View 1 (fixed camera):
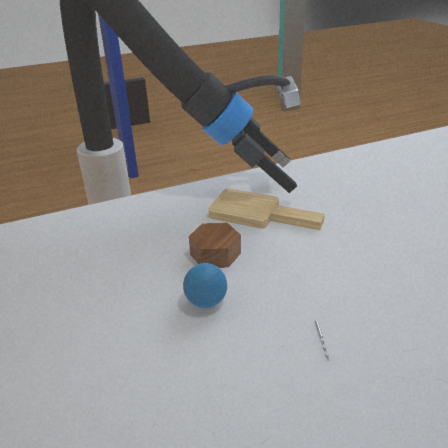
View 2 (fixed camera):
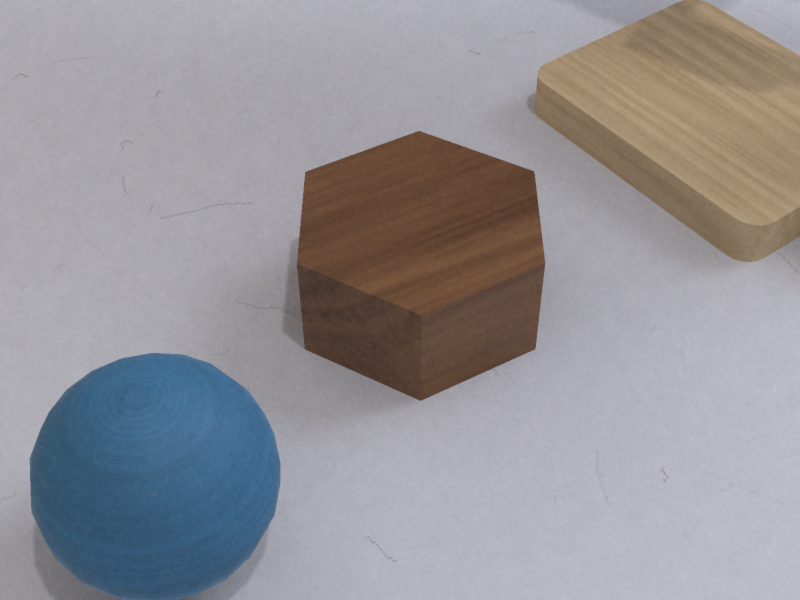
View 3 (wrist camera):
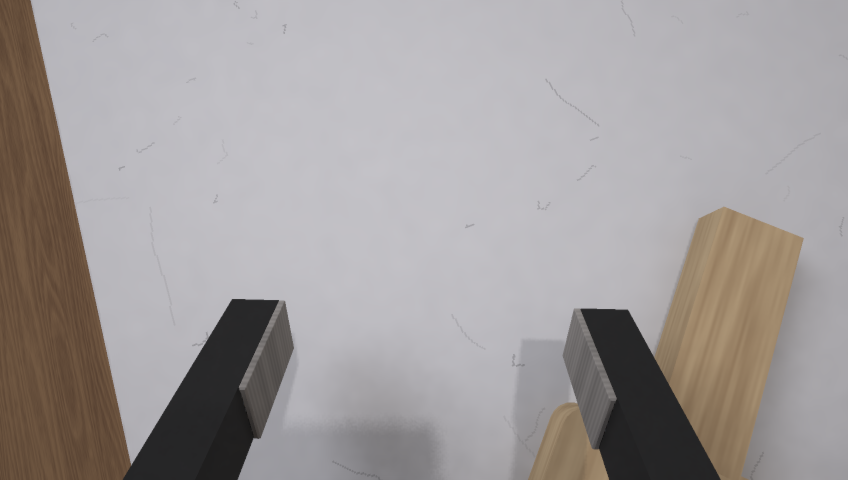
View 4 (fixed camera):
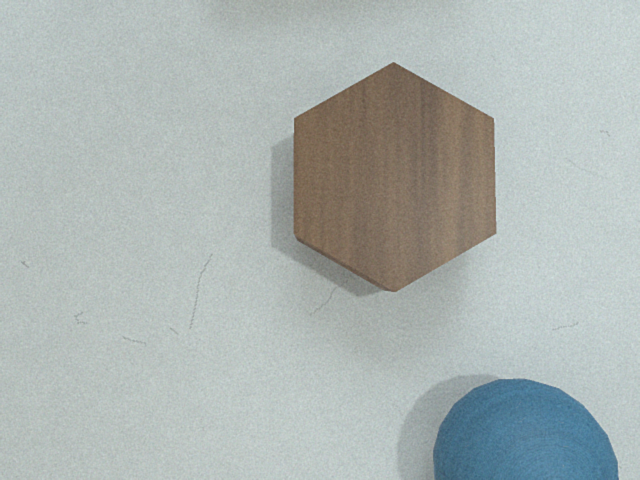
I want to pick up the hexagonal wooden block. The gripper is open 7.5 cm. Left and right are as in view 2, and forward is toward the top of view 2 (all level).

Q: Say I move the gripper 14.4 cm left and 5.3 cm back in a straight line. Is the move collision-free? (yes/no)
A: no
